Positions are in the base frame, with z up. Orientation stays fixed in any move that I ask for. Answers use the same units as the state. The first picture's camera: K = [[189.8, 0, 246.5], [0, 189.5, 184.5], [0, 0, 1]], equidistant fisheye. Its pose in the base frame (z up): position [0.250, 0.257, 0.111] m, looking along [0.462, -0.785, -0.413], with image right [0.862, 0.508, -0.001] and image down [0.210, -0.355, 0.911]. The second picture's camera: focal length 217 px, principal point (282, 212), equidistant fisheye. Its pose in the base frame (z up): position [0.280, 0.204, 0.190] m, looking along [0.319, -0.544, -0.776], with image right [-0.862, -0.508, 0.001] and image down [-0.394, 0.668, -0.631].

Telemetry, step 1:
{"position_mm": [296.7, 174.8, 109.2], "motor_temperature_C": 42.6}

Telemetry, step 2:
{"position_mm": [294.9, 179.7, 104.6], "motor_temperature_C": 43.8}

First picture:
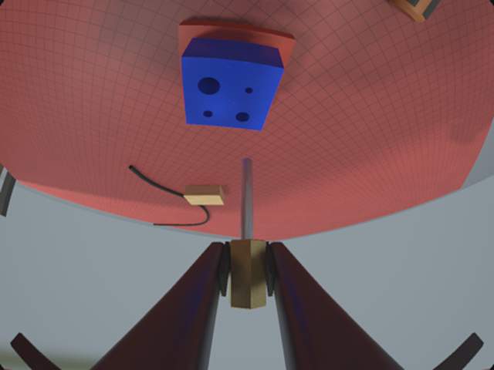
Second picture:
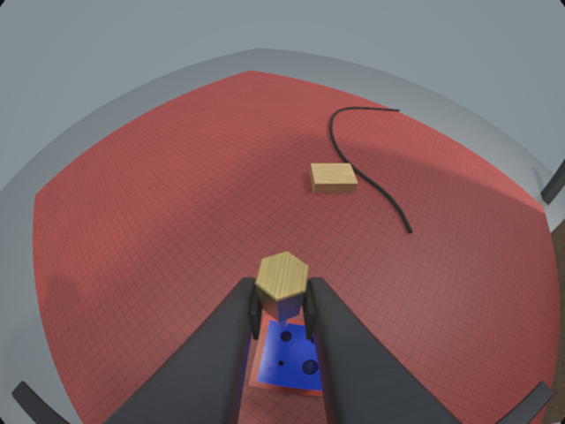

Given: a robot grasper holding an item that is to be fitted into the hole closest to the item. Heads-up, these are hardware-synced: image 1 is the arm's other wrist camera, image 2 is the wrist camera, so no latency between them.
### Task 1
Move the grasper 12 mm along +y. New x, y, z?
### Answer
[294.9, 191.7, 104.6]
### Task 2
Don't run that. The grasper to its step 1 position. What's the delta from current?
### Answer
[1.8, -4.9, 4.6]
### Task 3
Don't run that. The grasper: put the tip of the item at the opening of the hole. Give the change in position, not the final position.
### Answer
[-4.9, 3.5, -25.5]
